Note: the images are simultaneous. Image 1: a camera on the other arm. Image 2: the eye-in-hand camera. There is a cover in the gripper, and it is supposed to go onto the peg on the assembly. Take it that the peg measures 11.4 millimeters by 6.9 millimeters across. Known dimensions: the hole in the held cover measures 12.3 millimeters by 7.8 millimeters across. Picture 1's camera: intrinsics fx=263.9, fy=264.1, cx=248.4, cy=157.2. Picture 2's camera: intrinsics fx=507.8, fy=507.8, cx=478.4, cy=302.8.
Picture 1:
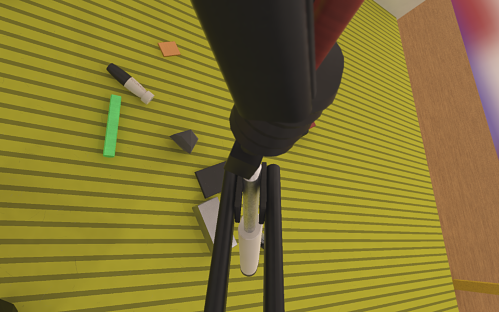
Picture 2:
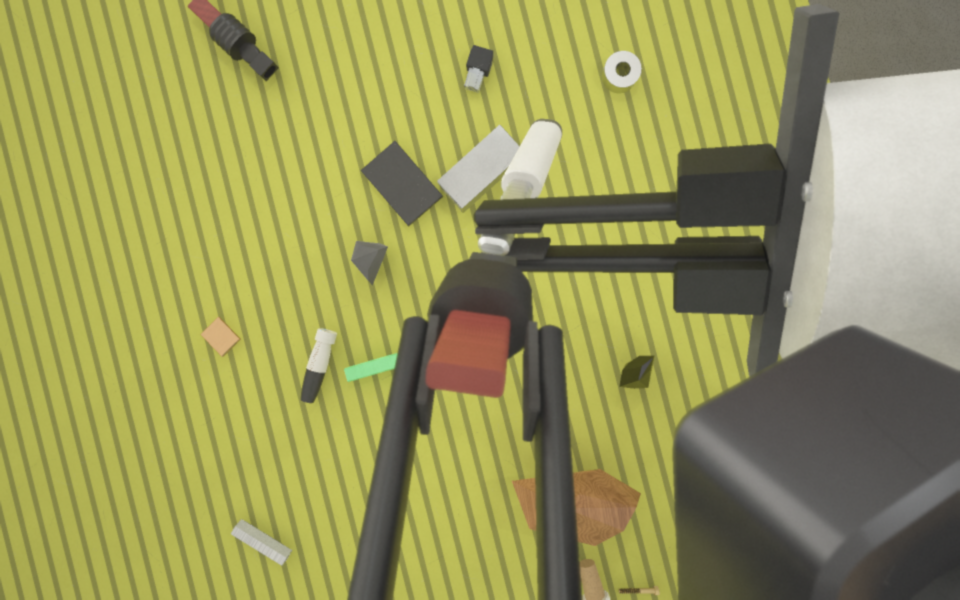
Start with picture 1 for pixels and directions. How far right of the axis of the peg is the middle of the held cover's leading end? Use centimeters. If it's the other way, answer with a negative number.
-0.4

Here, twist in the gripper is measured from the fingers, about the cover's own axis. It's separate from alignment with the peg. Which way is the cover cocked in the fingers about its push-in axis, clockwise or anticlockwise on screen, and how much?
clockwise, 3°

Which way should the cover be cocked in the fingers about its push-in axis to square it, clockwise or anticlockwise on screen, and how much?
anticlockwise, 3°

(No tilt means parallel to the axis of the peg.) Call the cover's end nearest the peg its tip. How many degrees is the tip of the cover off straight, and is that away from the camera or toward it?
13°, away from the camera

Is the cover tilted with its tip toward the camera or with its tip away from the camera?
It's tilted 13° with its tip away from the camera.

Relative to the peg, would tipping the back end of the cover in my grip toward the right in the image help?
No

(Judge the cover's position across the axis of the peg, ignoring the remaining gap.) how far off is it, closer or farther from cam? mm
closer, 1 mm

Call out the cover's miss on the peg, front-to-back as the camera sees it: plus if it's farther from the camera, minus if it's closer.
-1 mm

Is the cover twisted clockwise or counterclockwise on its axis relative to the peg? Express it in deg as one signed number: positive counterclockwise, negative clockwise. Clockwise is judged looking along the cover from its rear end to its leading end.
0

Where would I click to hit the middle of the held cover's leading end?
x=242, y=158

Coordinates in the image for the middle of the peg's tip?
x=252, y=168

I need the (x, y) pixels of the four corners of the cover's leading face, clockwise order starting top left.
x=236, y=137, x=261, y=148, x=249, y=180, x=222, y=169

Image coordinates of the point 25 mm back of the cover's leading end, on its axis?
x=262, y=125

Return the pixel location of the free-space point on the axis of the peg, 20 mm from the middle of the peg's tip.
x=252, y=136

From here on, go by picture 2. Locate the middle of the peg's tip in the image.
x=492, y=248

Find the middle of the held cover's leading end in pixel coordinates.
x=492, y=270

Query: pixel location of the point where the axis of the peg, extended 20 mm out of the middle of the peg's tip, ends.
x=478, y=278

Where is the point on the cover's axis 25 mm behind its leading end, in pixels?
x=487, y=290

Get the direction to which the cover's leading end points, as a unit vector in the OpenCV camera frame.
[0.09, -0.31, 0.95]

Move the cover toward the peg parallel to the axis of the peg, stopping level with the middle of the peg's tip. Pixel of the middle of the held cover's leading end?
x=497, y=257

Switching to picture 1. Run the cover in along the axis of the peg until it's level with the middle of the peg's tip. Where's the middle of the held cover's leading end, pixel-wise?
x=243, y=170

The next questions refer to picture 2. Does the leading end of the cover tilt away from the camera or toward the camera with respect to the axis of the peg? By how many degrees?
19° away
